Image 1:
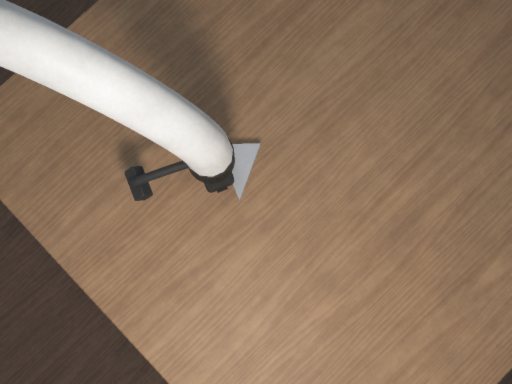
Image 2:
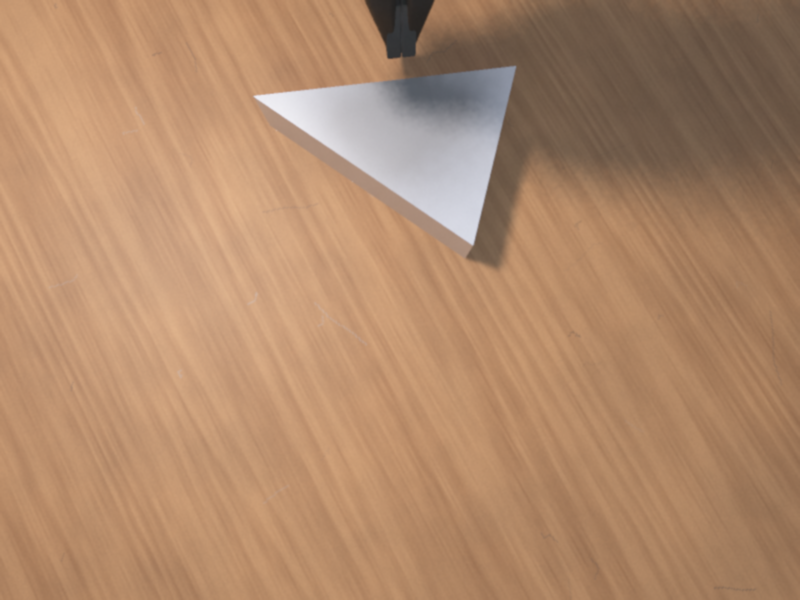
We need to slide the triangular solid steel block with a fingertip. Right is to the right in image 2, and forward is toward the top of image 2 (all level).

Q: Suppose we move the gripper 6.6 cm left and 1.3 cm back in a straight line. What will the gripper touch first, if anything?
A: Nothing
